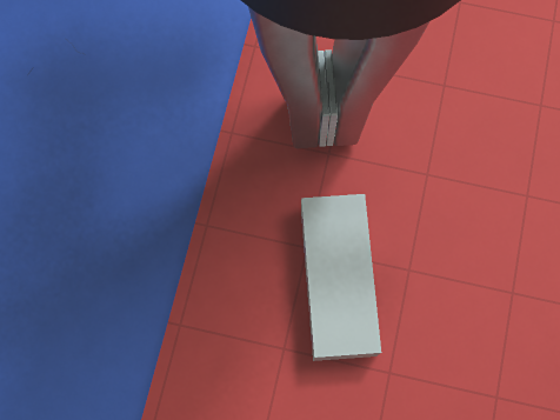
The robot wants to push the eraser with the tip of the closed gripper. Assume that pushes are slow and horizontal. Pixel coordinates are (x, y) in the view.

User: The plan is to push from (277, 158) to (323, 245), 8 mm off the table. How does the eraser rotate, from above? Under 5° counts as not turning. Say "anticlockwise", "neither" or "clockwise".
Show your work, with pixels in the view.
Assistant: In the view, it goes mostly down.
The center of mass is at (339, 277).
The push's line passes through the center of mass.
Pushing down, through the center of mass, slides it with almost no turn.
Answer: neither
